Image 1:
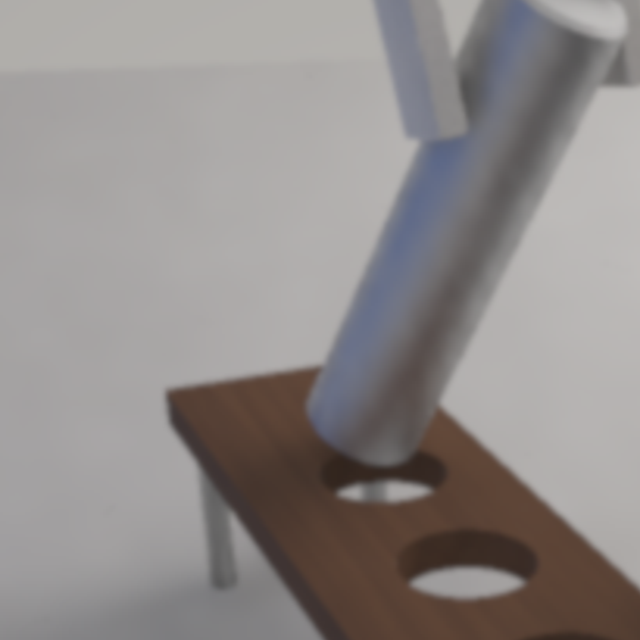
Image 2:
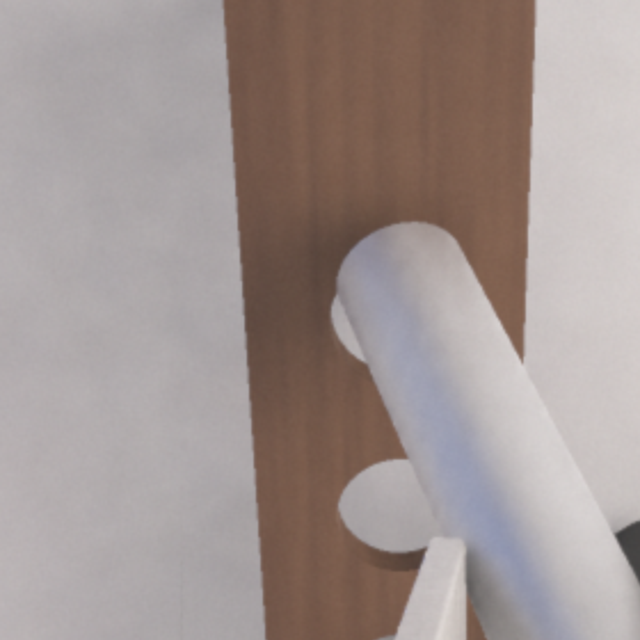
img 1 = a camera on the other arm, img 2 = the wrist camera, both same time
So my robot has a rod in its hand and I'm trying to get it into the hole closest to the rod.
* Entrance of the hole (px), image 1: x=383, y=472
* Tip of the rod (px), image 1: x=361, y=427
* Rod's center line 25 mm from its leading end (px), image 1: x=418, y=305
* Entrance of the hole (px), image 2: x=399, y=324
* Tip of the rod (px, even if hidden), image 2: x=399, y=272
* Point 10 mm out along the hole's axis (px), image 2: x=401, y=347
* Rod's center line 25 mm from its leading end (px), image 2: x=455, y=389
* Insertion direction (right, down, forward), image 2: [-0.15, -0.46, 0.87]
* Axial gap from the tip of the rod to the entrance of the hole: 4.1 mm
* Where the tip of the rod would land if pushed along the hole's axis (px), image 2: x=398, y=263
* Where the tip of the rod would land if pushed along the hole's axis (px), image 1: x=362, y=450
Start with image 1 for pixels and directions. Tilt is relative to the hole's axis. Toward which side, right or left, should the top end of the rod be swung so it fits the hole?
left
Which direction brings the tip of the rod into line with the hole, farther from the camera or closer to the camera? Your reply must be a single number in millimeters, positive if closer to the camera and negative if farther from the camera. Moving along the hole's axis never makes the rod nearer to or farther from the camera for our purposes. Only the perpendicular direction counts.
+8.8
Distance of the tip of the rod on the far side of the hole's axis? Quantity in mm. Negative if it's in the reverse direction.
+8.8
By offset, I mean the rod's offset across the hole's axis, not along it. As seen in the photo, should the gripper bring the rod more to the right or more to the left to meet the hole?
It should bring it more to the right.
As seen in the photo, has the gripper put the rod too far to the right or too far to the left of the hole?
It has put it too far to the left.
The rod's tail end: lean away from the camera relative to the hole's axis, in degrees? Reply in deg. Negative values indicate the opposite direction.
-15
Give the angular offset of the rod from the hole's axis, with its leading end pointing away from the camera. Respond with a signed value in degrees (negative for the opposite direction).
+15
